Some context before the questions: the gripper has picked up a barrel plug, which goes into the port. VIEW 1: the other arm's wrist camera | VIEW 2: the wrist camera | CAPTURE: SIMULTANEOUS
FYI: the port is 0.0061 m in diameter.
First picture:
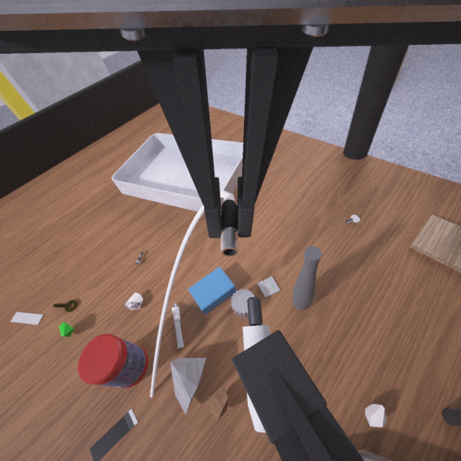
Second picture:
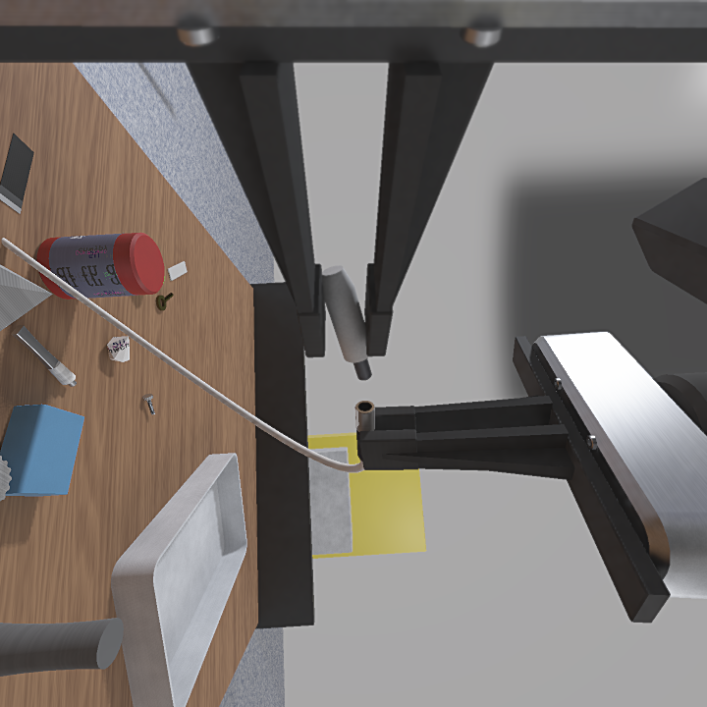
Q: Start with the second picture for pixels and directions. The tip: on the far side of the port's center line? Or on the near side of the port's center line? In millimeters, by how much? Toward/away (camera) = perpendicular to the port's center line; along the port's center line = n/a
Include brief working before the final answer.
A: The second picture: tip at x=365, y=377, port at x=365, y=406
The first picture: tip at x=253, y=297, port at x=229, y=252
Let g be the gap along the axis, d the offset away from the second picture's camera, and s the offset to the right in the second picture
s ≈ 0.4 mm
In the second picture it looks 10.8 mm out along the axis: 0.75 g + 0.66 d = 10.8
In the first picture it looks 9.6 mm across the axis (right is positive): -0.99 d - 0.1 s = 9.6
Solving: g = 23.0 mm, d = -9.7 mm
Final answer: near side, 9.7 mm

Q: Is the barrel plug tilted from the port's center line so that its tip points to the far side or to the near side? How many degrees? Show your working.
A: If it were straight, the barrel plug would be seen about 53° from end-on
It's seen about 53° from end-on
Its back end leans 53 - 53 = 0°
Final answer: 0 deg

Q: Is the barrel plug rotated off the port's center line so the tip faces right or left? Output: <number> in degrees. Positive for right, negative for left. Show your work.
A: Tip at x=365, y=377
30 mm back along its center line: x=343, y=307
If it were straight, that would be at x=363, y=303
The difference has a component of 19.6 px left
At about 3.04 px/mm, that's 19.6 / 3.04 = 6.4 mm
Its back end leans asin(6.4 / 30) = 12° that way, so its tip points right
Final answer: 12
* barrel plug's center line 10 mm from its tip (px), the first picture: x=255, y=323
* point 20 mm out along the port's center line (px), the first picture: x=230, y=292
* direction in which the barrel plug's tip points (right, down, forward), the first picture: [-0.05, -0.91, 0.42]
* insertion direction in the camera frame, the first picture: [-0.01, -0.80, 0.60]
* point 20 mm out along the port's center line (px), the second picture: x=363, y=368
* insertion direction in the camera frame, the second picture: [0.04, 0.84, 0.54]
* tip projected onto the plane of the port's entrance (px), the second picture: x=366, y=422
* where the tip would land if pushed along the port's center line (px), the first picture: x=250, y=250

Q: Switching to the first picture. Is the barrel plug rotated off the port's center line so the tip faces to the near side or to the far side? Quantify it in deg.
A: near side, 12 deg

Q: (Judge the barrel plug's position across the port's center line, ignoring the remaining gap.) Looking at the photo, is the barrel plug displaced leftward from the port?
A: No
